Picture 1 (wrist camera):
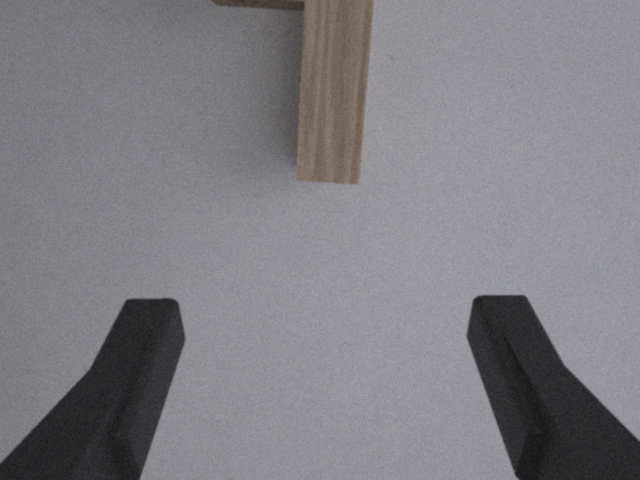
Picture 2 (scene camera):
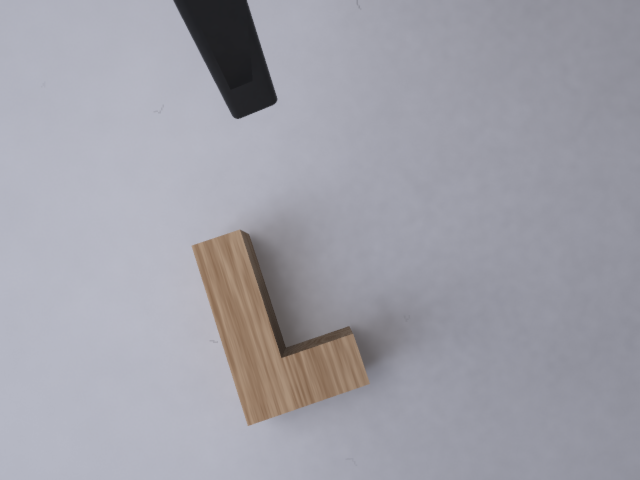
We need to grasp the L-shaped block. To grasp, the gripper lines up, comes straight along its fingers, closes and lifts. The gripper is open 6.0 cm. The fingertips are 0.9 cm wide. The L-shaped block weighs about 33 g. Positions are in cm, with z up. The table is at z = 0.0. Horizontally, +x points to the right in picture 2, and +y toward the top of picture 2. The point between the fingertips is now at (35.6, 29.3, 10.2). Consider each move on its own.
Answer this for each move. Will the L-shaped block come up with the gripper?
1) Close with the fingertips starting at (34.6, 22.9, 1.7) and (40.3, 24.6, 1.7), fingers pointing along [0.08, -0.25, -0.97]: Yes
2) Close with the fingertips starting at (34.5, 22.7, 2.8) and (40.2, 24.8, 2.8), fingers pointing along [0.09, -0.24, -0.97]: No
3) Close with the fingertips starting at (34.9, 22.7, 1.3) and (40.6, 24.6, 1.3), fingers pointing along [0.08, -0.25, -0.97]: Yes
